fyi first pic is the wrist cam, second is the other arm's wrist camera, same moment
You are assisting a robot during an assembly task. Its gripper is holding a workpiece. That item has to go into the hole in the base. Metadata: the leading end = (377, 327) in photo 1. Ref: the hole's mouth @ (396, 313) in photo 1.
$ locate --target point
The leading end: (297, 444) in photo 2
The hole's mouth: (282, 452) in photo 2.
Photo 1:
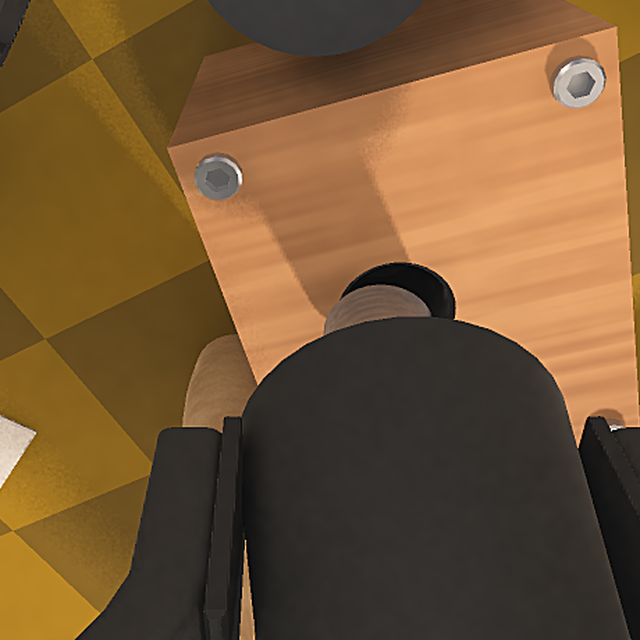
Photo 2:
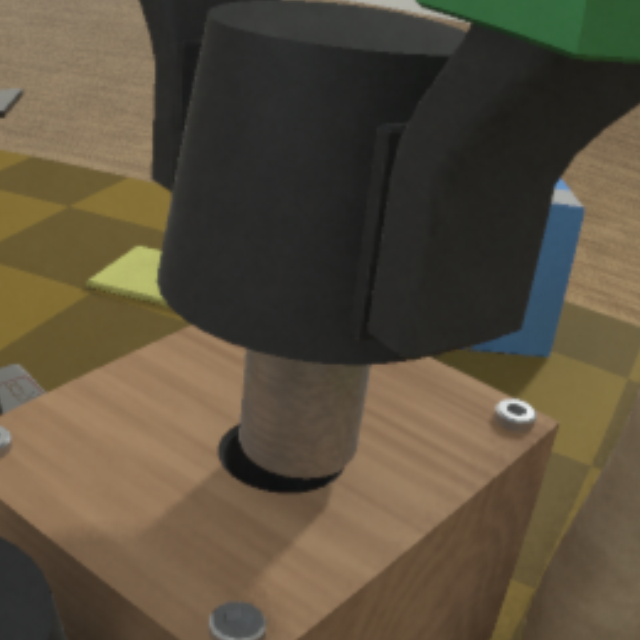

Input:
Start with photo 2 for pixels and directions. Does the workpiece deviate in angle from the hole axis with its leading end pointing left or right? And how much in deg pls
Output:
Left, 1°
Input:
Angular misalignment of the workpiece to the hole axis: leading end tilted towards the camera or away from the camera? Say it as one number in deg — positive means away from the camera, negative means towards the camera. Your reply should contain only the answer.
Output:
-1
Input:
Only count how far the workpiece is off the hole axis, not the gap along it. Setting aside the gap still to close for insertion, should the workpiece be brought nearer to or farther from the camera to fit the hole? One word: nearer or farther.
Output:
farther
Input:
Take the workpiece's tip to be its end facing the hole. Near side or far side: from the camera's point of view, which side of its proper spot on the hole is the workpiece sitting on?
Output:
Near side
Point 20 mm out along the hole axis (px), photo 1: (417, 402)
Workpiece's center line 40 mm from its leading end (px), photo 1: (423, 573)
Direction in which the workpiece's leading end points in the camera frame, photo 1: [0.00, -0.49, 0.87]
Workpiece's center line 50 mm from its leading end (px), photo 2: (342, 76)
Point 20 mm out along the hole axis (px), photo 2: (293, 327)
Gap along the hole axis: 3.6 mm
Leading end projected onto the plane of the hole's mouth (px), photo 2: (295, 465)
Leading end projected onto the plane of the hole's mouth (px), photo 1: (374, 313)
